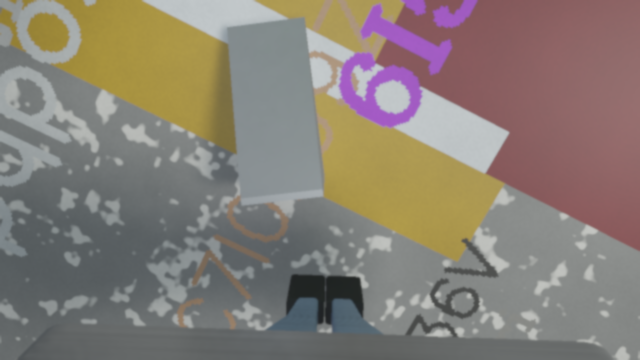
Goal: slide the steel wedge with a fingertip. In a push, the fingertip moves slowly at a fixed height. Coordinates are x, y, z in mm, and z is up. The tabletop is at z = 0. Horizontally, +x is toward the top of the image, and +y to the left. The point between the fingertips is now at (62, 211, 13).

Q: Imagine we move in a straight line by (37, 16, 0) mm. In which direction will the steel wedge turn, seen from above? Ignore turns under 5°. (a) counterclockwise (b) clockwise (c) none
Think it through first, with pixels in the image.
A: The push goes from (325, 286) to (269, 167).
In the image, it goes mostly up.
The center of mass is at (278, 128).
The push's line passes left of the center of mass.
Pushing up, left of the center of mass, turns it clockwise.
Answer: b
